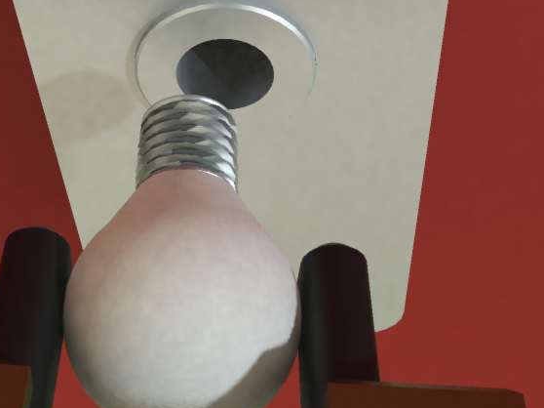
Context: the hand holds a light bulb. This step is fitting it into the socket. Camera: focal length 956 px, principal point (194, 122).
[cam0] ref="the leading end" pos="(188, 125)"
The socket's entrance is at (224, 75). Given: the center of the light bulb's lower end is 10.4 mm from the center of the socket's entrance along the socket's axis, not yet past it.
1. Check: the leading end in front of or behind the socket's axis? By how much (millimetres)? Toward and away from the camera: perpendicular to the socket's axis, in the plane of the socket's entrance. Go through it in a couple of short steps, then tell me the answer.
Leading end at (188, 125), socket at (224, 75)
Gap along the axis ≈ 10.4 mm
Pushed straight in, it lands at (192, 67)
Its miss has a component of 7.2 px toward the viewer
Scale that way ≈ 5.6 px/mm
Offset = 7.2 / 5.6 = 1.3 mm
=> in front, 1.3 mm
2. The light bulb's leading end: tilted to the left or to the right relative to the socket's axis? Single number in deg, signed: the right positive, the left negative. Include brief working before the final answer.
Leading end at (188, 125)
30 mm back along its center line: (181, 345)
If it were straight, that would be at (175, 345)
The difference has a component of 6.3 px to the right
At about 10.0 px/mm, that's 6.3 / 10.0 = 0.6 mm
Its rear end leans asin(0.6 / 30) = 1° that way, so its leading end points to the left
=> -1
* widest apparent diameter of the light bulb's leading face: 95 px
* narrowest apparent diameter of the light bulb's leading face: 64 px
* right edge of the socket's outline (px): (273, 77)
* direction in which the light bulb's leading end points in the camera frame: [0.02, -0.73, 0.68]
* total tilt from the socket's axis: 1°
